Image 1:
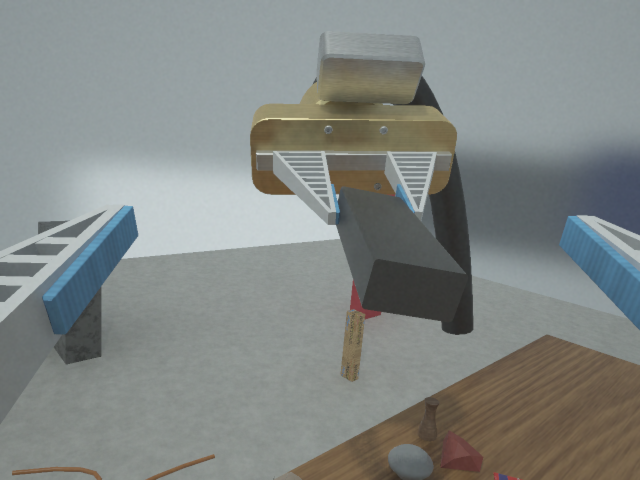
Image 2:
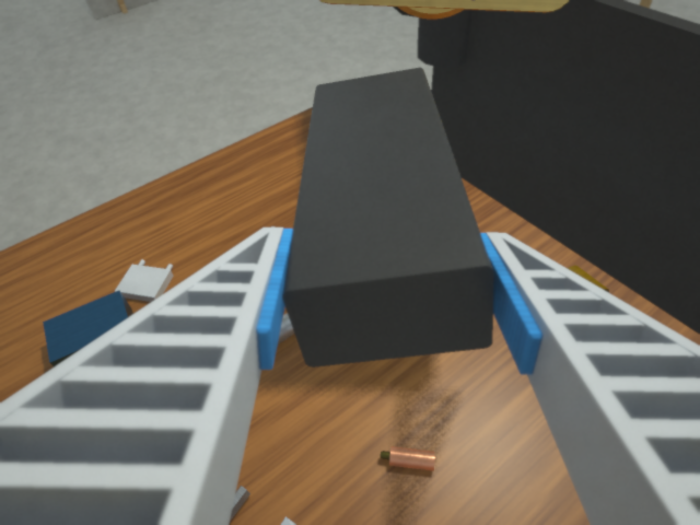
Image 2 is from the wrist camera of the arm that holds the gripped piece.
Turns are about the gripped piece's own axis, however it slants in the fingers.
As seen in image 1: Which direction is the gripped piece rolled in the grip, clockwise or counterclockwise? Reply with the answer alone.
clockwise
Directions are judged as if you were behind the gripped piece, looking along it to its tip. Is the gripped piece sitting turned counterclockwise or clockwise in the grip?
counterclockwise
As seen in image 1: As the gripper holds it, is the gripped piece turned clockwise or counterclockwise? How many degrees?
11 degrees clockwise
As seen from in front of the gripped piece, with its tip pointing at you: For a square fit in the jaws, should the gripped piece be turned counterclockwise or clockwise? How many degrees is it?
11 degrees counterclockwise
